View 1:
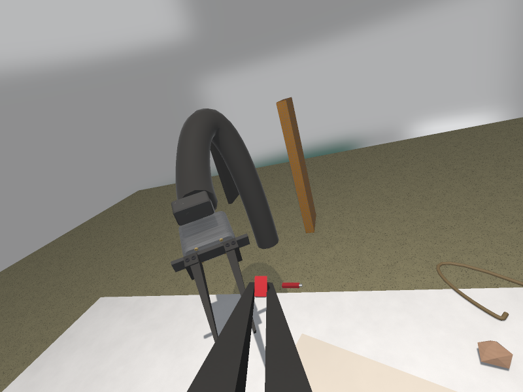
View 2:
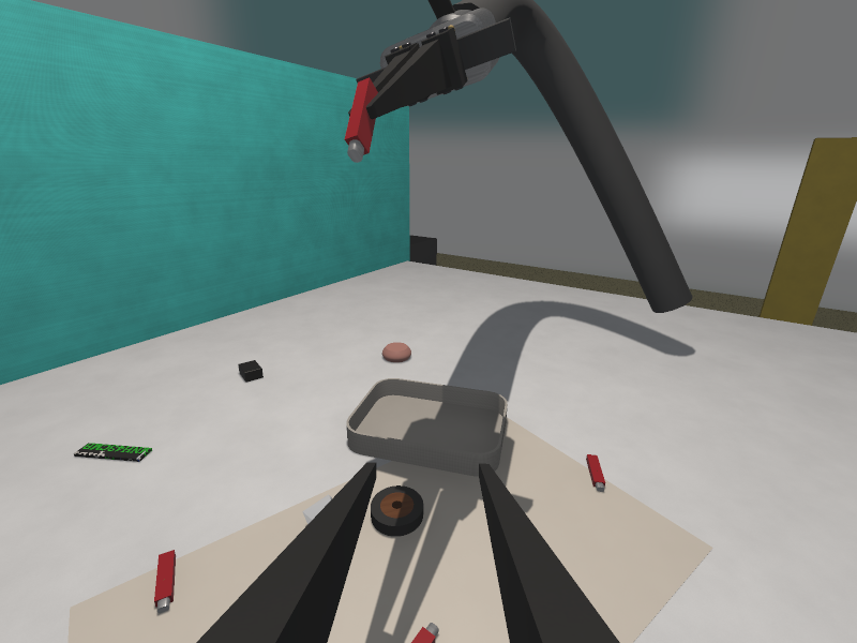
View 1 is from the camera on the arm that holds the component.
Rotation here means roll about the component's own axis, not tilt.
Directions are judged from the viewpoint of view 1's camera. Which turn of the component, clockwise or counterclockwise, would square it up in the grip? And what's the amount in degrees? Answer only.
0°
